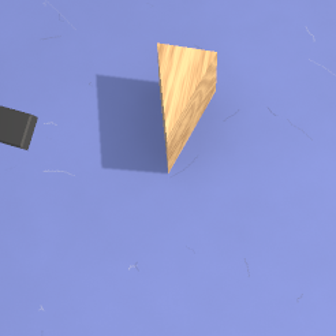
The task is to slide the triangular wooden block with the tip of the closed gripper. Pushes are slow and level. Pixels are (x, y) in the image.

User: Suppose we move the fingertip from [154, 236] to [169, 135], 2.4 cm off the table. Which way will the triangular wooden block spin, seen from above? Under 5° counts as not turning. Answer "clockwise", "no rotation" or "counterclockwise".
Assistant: no rotation
